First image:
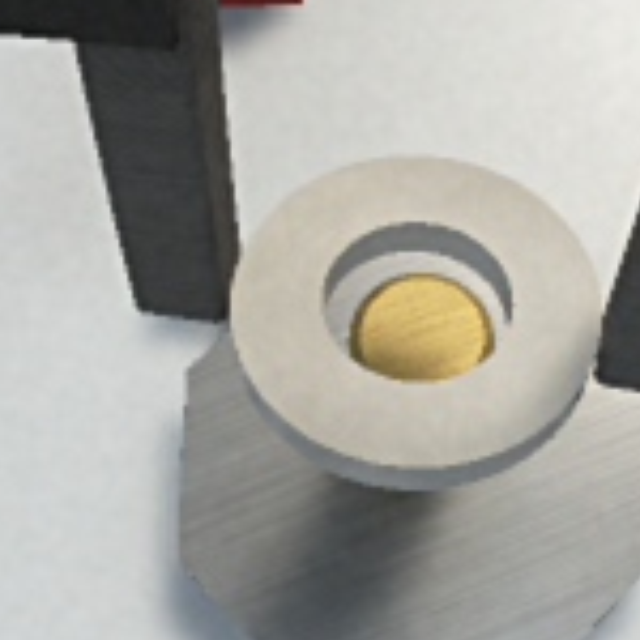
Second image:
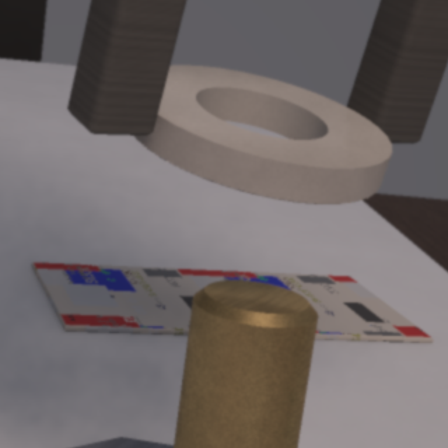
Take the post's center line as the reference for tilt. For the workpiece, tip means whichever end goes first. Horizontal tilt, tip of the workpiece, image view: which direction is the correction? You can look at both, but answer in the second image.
Right

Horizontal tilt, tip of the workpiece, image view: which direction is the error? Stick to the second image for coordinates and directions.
Left

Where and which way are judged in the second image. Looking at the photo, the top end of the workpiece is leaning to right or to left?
right

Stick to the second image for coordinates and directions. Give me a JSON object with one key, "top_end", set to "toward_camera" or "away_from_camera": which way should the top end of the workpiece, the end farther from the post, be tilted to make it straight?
{"top_end": "away_from_camera"}

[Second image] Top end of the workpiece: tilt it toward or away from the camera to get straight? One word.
away

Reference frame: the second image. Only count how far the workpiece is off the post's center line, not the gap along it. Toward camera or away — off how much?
7.3 mm away from the camera.

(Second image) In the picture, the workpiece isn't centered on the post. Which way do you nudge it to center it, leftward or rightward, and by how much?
Rightward, 5.0 mm

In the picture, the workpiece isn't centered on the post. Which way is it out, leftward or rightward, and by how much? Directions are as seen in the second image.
Leftward, 5.0 mm

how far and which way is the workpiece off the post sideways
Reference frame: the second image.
5.0 mm left
